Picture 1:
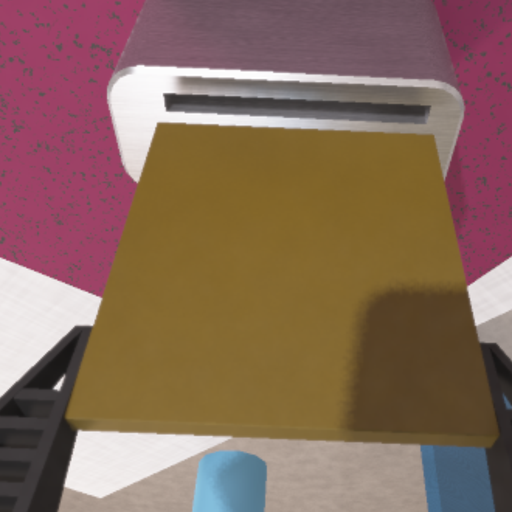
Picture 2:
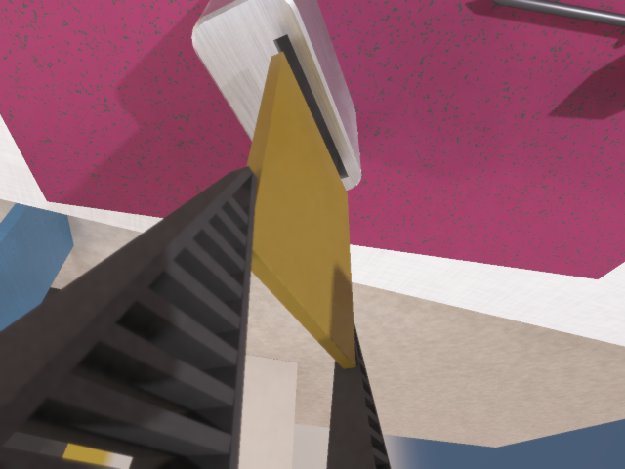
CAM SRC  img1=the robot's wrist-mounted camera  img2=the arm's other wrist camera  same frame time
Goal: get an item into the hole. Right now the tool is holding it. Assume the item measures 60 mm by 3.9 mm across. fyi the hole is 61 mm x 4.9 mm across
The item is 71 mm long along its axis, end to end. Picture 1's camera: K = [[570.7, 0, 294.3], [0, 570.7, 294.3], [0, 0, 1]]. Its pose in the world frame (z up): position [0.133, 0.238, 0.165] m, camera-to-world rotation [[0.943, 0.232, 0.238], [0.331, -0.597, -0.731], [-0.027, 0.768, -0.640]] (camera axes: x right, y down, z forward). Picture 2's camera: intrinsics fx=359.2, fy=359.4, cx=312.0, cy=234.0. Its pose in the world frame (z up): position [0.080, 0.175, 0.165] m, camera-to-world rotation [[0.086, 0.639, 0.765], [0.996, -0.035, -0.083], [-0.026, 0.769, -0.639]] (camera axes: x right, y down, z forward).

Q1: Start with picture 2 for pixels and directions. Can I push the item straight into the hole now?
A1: Yes. It's lined up and straight, so slide it straight in.
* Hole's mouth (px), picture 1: (296, 108)
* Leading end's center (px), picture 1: (295, 135)
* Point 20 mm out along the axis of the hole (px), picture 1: (294, 162)
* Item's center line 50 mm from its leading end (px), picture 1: (287, 315)
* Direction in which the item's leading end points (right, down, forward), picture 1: [0.03, -0.77, 0.64]
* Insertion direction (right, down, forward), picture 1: [0.03, -0.77, 0.64]
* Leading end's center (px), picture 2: (315, 135)
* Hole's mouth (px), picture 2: (316, 119)
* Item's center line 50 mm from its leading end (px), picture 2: (311, 248)
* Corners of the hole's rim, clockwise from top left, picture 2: (273, 40), (287, 34), (348, 176), (337, 179)
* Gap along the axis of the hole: 9.9 mm
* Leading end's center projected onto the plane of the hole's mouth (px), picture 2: (316, 119)
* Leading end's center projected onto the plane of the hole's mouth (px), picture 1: (296, 110)
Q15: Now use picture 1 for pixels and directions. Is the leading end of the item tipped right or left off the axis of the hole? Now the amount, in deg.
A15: 0°
